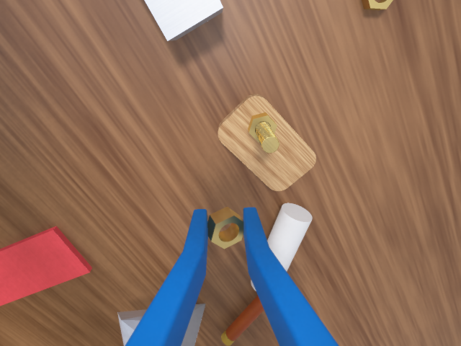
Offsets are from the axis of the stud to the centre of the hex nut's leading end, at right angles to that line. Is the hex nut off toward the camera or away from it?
away
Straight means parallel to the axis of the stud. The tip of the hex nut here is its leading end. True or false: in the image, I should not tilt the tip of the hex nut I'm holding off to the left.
True
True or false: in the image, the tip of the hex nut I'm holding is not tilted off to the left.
False
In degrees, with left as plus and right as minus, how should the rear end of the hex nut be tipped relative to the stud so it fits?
+21°
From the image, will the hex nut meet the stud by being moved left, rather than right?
No
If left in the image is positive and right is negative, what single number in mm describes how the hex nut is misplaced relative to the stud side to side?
+32.0 mm
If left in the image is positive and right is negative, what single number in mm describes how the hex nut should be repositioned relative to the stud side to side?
-32.0 mm
